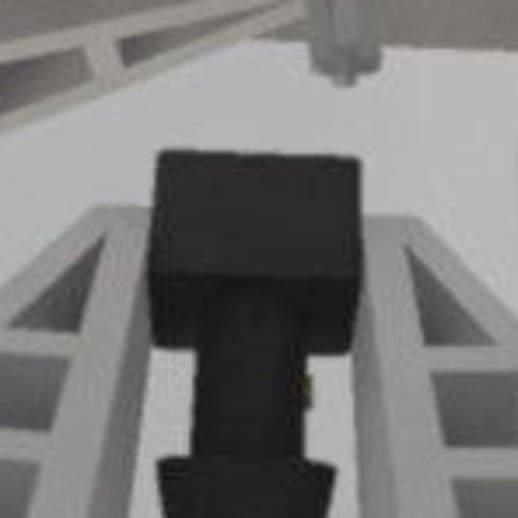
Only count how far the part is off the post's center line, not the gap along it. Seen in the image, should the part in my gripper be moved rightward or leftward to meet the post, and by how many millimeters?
Rightward, 8.8 mm

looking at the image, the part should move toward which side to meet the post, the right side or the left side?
the right side

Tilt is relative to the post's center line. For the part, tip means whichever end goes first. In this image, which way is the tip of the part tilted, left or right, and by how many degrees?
Right, 4 degrees

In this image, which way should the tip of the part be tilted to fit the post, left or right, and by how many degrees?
Left, 4 degrees

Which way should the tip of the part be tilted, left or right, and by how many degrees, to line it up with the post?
Left, 4 degrees

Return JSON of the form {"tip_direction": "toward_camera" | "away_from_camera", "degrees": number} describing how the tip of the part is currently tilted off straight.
{"tip_direction": "toward_camera", "degrees": 3}

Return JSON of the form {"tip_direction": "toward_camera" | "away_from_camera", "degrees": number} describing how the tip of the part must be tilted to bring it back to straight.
{"tip_direction": "away_from_camera", "degrees": 3}
